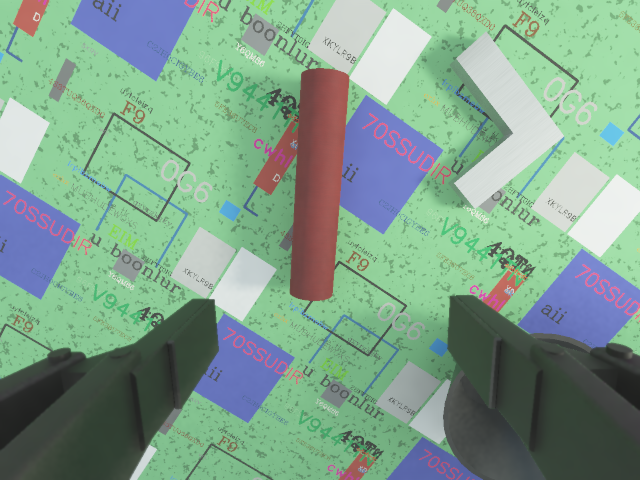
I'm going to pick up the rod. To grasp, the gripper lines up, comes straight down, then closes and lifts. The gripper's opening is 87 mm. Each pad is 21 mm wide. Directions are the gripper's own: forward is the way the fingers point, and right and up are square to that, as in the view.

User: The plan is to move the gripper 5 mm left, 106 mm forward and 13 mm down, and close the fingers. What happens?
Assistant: It slips out of the fingers as they lift.

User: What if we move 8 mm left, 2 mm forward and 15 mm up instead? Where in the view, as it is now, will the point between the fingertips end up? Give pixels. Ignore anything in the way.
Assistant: (310, 285)

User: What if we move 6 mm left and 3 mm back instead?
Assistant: (314, 327)

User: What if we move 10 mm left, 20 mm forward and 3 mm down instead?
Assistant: (308, 309)

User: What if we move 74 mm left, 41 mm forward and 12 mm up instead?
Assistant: (182, 266)

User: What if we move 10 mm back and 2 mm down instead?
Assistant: (331, 343)

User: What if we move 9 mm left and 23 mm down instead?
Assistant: (309, 378)

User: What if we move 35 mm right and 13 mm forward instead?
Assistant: (416, 310)

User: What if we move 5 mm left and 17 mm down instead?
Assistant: (320, 363)
